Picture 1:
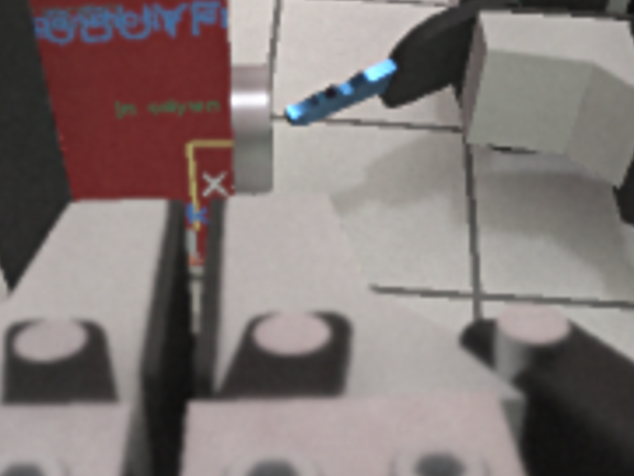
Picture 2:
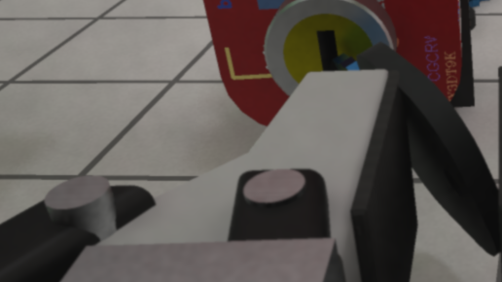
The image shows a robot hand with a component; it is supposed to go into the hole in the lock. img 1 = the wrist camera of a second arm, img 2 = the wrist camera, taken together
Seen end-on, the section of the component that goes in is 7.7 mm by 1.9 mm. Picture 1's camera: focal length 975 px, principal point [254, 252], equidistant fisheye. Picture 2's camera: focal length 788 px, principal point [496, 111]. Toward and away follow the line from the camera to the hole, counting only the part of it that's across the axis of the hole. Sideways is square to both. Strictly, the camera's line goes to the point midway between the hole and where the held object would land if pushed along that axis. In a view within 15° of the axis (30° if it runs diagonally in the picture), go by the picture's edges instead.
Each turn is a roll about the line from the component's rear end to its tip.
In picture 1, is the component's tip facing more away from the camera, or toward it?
toward
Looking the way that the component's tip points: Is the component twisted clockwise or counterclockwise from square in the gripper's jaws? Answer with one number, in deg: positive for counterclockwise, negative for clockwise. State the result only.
19
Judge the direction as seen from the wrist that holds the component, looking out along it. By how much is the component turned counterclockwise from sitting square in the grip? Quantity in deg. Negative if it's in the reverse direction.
19
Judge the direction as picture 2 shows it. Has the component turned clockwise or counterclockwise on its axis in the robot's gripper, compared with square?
counterclockwise
